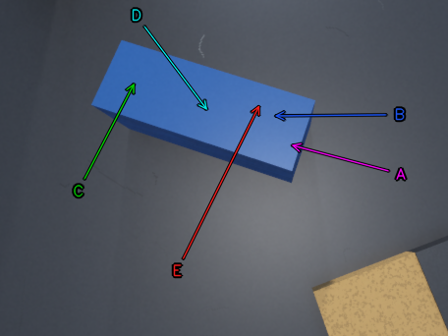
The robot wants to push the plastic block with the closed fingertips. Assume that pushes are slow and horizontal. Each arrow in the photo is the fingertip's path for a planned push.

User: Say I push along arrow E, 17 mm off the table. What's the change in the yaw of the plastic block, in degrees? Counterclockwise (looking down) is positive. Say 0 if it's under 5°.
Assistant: 44
